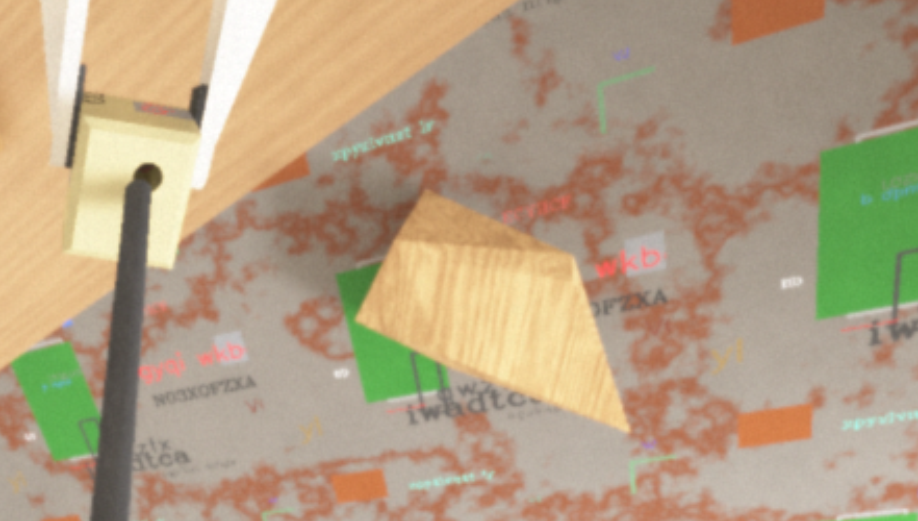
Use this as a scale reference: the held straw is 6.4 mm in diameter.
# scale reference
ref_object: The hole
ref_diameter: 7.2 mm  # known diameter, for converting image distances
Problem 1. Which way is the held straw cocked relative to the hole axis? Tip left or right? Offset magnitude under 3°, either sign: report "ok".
right
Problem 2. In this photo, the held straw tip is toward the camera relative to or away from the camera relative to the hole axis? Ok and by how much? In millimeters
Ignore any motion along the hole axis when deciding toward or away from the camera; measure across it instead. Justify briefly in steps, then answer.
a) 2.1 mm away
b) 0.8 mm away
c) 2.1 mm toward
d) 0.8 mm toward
Tip at (138, 191), hole at (147, 177)
Gap along the axis ≈ 1.2 mm
Pushed straight in, it lands at (138, 189)
Its miss has a component of 8.9 px away from the camera
Scale that way ≈ 4.25 px/mm
Offset = 8.9 / 4.25 = 2.1 mm
Answer: a
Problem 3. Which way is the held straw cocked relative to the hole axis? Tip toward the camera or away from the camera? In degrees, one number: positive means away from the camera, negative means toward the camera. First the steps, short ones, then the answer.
If it were straight, the held straw would be seen about 17° from end-on
It's seen about 34° from end-on
Its back end leans 34 - 17 = 17° away from the camera, so its tip points toward the camera
Answer: -17
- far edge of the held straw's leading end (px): (142, 202)
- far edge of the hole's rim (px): (151, 192)
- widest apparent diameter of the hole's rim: 32 px
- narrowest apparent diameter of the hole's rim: 30 px
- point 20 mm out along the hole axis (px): (155, 204)
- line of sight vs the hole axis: 16°
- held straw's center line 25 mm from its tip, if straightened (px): (146, 226)
